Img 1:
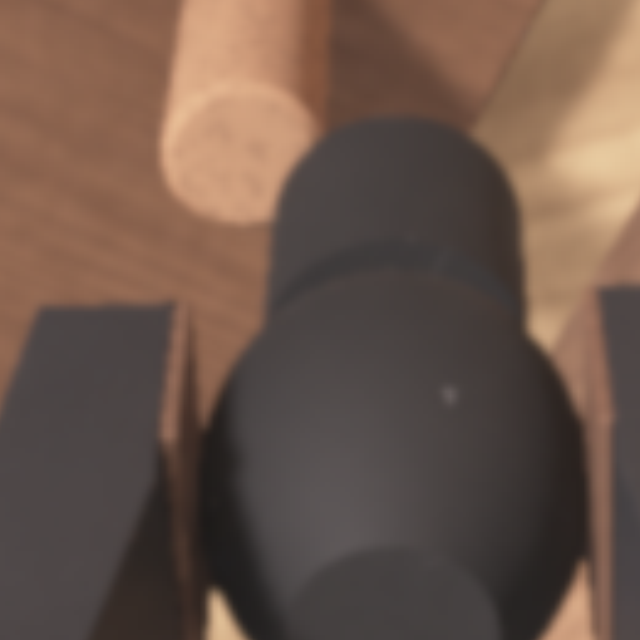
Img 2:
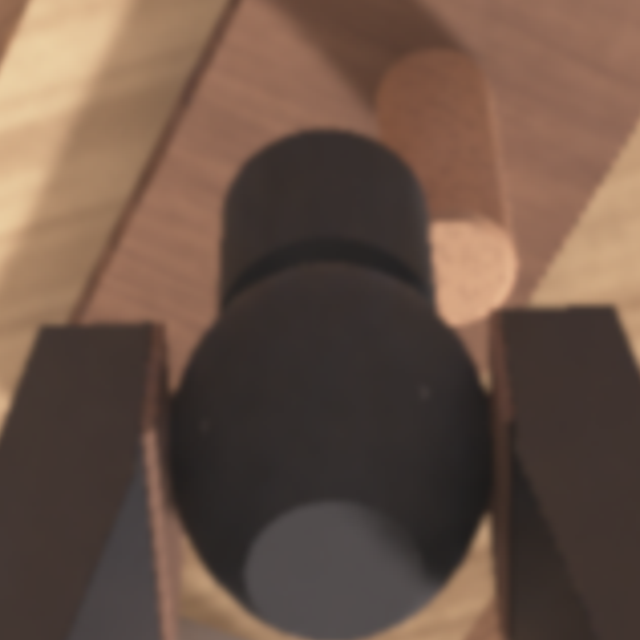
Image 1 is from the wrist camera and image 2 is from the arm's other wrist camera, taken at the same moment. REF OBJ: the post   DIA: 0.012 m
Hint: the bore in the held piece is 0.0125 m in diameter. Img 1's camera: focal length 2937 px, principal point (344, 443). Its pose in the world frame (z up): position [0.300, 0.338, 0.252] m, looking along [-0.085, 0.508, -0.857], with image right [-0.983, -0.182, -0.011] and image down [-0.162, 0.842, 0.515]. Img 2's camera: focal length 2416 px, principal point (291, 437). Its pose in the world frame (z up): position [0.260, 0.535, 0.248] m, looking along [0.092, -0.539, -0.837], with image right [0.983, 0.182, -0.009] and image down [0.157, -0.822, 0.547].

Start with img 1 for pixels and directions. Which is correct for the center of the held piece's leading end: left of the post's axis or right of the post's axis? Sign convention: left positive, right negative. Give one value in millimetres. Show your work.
Leading end at (397, 227), post at (242, 160)
Gap along the axis ≈ 0.2 mm
Pushed straight on, it lands at (397, 226)
Its miss has a component of 157.3 px right
Scale that way ≈ 13.45 px/mm
Offset = 157.3 / 13.45 = 11.7 mm
Final answer: -11.7
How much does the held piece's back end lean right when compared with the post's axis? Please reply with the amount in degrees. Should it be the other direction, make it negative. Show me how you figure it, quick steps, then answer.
Leading end at (397, 227)
50 mm back along its center line: (392, 602)
If it were straight, that would be at (400, 603)
The difference has a component of 8.4 px left
At about 16.63 px/mm, that's 8.4 / 16.63 = 0.5 mm
Its back end leans asin(0.5 / 50) = 1° that way, so its leading end points right
Final answer: -1
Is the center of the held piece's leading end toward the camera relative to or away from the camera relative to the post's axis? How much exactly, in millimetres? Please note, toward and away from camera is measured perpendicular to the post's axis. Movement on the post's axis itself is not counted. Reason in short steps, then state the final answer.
Img 1: leading end at (397, 227), post at (242, 160)
Img 2: leading end at (325, 220), post at (450, 272)
Let g be the gap along the axis, d the offset away from img 1's camera, and s the offset to the right in img 1
s ≈ 11.7 mm
In img 1 it looks 3.8 mm out along the axis: 0.43 g + 0.9 d - 0.06 s = 3.8
In img 2 it looks -5.7 mm out along the axis: 0.49 g - 0.86 d - 0.14 s = -5.7
Solving: g = 0.3 mm, d = 4.9 mm
Final answer: Away, 4.9 mm
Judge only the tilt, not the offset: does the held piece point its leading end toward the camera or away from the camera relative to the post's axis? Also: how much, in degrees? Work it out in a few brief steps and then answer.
Leading end at (397, 227)
50 mm back along its center line: (392, 602)
If it were straight, that would be at (400, 603)
The difference has a component of 0.5 px toward the camera
At about 13.8 px/mm, that's 0.5 / 13.8 = 0.0 mm
Its back end leans asin(0.0 / 50) = 0° that way
Final answer: 0 degrees
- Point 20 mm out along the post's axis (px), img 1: (230, 287)
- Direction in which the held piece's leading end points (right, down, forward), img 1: [0.02, -0.51, 0.86]
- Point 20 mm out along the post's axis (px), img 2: (461, 388)
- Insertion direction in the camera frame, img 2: [0.01, -0.55, 0.84]
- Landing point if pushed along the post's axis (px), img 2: (325, 219)
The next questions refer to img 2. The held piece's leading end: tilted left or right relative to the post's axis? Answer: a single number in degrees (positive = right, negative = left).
-1
